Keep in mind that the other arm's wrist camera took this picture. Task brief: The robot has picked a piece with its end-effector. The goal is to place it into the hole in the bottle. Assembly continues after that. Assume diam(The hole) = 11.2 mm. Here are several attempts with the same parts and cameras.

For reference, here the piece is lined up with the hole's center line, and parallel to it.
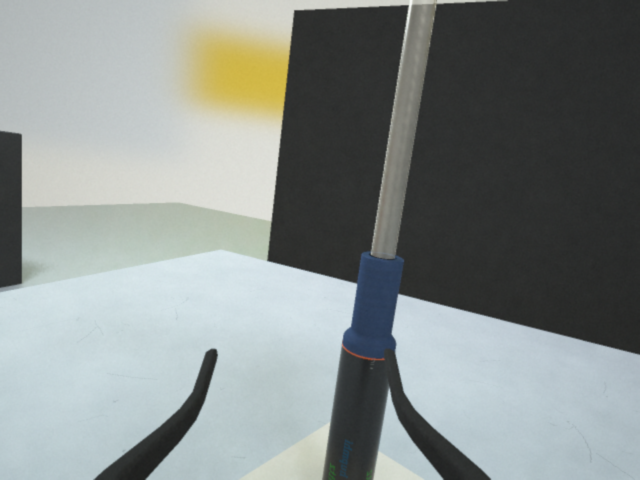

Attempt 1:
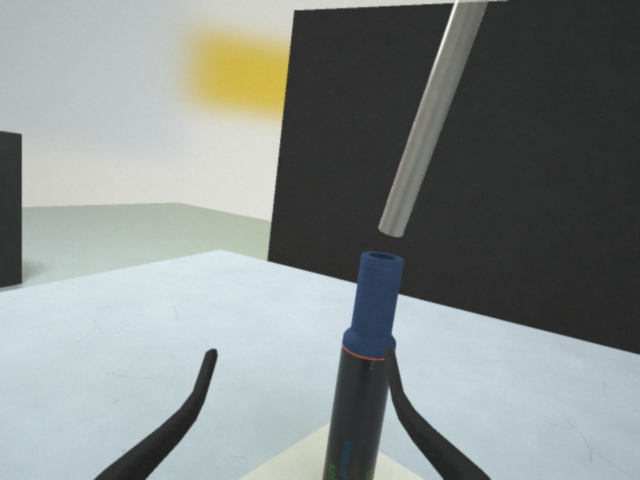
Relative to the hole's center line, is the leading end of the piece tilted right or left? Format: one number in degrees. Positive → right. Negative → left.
-10
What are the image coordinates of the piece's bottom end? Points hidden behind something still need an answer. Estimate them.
(390, 231)

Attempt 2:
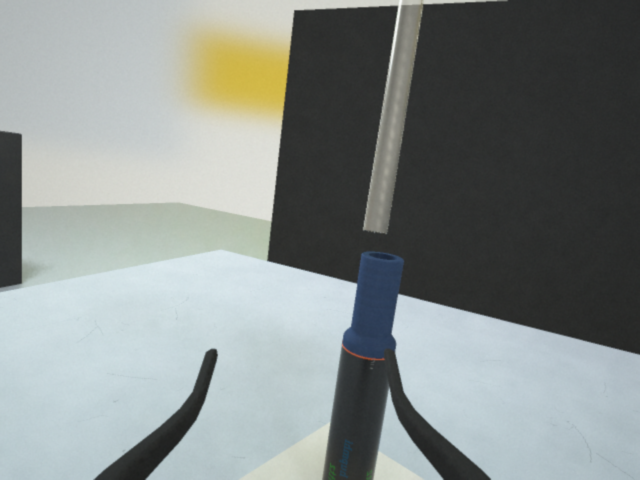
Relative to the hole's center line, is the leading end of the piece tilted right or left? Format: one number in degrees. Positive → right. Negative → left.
0
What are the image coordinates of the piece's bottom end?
(375, 231)
